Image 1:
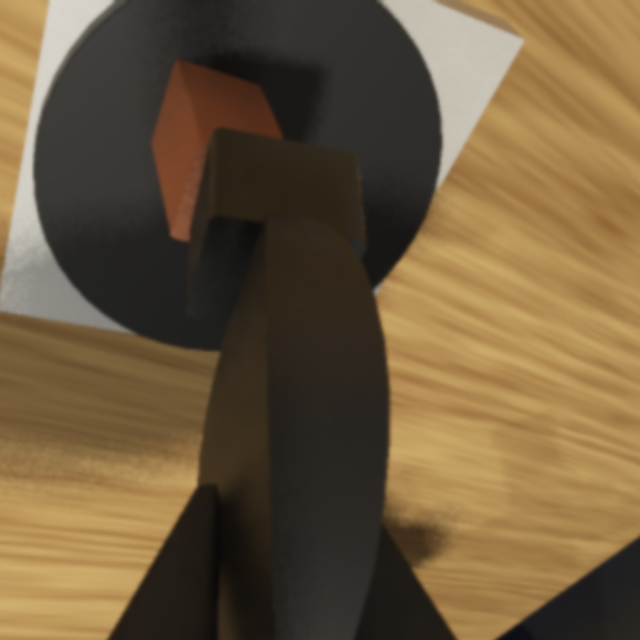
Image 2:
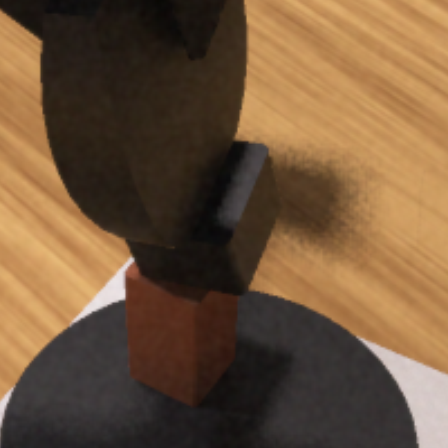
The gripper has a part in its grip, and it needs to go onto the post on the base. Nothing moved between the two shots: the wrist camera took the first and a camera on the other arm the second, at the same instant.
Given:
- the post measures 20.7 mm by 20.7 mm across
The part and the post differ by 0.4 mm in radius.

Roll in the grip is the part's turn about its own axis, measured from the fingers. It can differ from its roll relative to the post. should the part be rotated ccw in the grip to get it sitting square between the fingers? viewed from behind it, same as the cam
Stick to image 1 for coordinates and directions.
yes
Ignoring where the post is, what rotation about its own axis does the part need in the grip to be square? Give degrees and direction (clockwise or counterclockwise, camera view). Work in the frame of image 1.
15.6° counterclockwise
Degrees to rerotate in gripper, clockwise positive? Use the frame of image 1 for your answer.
-15.6°
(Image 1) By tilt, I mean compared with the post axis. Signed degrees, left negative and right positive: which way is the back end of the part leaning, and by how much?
-14.0°
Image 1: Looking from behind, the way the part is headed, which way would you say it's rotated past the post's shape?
Counterclockwise.
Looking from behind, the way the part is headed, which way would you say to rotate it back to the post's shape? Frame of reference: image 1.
Clockwise.
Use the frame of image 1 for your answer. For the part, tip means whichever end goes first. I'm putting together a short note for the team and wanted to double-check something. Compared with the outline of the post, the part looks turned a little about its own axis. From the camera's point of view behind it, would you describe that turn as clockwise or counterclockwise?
Counterclockwise
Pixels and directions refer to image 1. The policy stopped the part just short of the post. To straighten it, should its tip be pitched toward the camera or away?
Its tip should be pitched away from the camera.
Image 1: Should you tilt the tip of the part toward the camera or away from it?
away
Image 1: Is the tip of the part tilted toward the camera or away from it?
toward
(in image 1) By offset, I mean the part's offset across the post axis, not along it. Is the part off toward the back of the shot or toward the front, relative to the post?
Toward the front
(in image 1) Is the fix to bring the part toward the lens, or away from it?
Away from the lens, 2.0 mm.
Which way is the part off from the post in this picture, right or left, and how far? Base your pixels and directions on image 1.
Right, 7.0 mm
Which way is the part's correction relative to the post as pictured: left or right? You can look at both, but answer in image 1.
Left
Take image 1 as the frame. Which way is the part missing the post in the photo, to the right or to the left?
It's missing it to the right.
